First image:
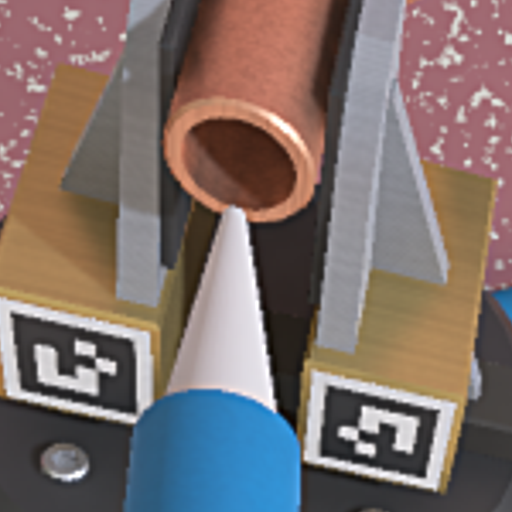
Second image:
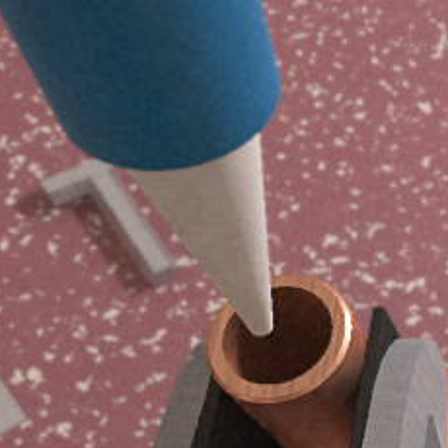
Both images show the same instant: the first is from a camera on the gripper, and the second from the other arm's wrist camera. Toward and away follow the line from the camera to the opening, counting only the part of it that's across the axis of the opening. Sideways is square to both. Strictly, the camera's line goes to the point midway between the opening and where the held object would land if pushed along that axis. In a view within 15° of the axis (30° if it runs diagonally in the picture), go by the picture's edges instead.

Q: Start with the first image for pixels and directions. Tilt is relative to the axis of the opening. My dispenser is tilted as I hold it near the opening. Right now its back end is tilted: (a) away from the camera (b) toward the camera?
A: b

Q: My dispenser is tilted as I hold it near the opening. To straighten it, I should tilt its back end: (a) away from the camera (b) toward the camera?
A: a

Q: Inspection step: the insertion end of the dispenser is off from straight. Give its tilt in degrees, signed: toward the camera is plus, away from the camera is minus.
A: -7°

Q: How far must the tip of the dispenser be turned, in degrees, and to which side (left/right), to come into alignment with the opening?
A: 6 degrees, right

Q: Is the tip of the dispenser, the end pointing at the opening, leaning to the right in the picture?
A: No

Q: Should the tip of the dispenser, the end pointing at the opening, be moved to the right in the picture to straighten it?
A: Yes

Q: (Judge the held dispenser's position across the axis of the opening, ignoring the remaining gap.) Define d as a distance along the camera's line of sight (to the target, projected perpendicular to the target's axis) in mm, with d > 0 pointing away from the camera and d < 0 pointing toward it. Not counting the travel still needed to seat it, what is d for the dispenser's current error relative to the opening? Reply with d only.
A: 1.3

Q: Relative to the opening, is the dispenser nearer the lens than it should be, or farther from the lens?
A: Farther

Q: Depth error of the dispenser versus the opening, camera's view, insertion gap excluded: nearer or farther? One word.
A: farther

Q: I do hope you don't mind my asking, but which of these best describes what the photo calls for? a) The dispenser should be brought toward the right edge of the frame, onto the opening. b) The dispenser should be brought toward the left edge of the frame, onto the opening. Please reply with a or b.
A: b
